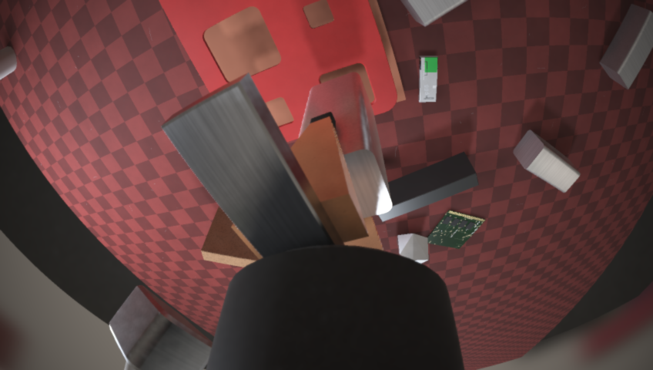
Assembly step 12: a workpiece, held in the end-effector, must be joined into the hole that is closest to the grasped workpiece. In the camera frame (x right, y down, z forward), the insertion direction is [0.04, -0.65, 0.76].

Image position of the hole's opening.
(347, 89)
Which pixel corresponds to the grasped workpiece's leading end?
(342, 101)
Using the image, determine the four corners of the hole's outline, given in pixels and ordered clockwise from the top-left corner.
(317, 76), (363, 61), (376, 102), (333, 115)
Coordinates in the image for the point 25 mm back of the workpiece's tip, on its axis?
(342, 117)
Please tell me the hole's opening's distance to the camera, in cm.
23.0 cm
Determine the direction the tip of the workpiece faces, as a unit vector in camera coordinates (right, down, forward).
[0.04, -0.65, 0.76]
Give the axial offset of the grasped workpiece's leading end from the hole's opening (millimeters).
29.5
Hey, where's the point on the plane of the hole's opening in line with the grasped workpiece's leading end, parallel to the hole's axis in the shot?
(341, 86)
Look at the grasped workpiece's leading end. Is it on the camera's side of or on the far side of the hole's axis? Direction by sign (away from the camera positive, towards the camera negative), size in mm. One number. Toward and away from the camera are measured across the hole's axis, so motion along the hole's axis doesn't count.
-2.7
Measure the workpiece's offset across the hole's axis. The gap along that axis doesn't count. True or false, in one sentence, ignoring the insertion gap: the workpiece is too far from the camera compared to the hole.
False, it is not too far from the camera.
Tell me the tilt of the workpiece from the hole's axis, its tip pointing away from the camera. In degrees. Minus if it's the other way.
0
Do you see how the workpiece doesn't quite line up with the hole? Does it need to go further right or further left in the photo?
It needs to go further right.
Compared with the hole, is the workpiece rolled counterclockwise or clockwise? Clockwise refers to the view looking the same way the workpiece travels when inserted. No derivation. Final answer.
Counterclockwise
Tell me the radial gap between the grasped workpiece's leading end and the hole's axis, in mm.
5.3
